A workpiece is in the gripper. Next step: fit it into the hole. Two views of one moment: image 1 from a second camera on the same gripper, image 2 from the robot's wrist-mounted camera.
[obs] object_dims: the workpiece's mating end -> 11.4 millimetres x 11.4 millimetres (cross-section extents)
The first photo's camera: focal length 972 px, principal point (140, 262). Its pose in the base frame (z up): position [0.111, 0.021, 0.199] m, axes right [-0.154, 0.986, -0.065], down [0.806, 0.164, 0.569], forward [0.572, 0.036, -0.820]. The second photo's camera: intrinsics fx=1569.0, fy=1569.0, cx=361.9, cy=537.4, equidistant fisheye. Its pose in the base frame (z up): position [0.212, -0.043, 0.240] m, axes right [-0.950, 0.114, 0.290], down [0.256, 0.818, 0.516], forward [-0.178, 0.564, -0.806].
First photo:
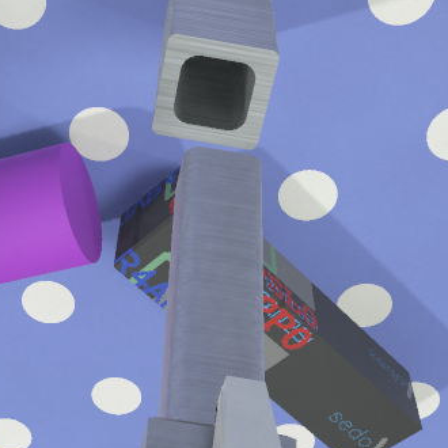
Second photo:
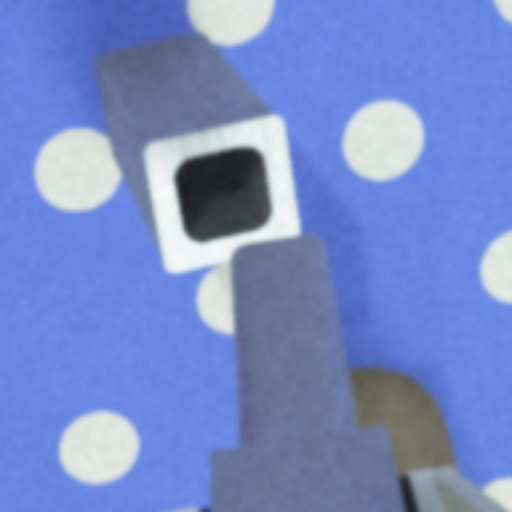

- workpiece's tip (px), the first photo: (217, 180)
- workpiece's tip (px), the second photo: (281, 281)
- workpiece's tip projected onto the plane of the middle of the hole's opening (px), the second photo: (226, 197)
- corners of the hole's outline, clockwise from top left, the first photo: (183, 52), (259, 65), (242, 133), (170, 120)
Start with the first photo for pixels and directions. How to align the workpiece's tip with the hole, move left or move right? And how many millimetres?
0.6 mm left
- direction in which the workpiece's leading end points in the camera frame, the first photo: [0.08, -0.72, 0.69]
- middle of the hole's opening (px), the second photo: (223, 194)
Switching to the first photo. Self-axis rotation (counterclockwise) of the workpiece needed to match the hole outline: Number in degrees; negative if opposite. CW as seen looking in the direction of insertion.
0
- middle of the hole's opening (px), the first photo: (214, 93)
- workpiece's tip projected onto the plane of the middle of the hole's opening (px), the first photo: (217, 92)
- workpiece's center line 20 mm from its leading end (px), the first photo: (214, 280)
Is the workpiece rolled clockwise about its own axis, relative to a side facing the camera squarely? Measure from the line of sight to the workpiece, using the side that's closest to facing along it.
yes
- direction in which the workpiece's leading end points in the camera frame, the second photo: [-0.10, -0.57, 0.81]
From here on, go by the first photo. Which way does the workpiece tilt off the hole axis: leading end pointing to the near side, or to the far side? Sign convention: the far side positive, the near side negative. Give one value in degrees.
-12
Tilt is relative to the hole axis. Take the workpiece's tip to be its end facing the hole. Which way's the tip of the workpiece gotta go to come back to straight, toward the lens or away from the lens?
Away
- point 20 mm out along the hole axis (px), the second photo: (258, 247)
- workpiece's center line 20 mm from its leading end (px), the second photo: (291, 361)
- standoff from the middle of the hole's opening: 30.2 mm
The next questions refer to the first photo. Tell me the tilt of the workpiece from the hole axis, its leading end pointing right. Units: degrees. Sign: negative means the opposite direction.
1
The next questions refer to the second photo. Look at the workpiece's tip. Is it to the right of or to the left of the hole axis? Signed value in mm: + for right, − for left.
0.4
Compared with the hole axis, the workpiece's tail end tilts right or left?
left
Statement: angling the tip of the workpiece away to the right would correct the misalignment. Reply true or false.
false
